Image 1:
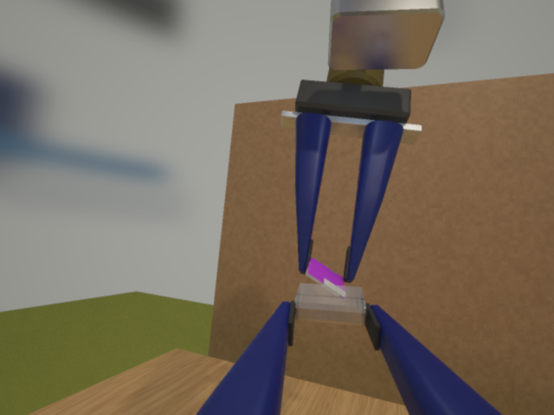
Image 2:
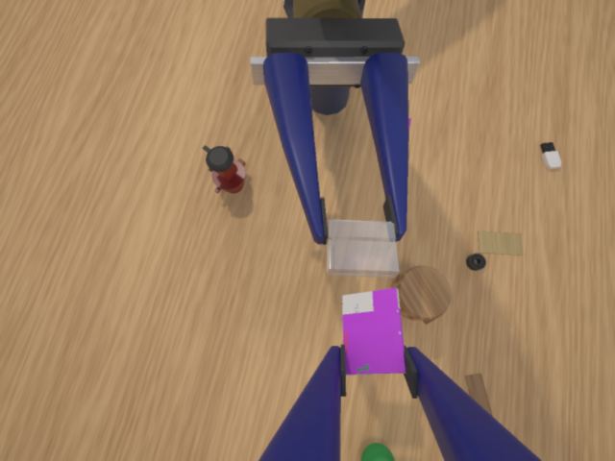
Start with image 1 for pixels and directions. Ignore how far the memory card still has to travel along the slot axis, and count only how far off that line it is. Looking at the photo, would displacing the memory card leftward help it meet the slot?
No
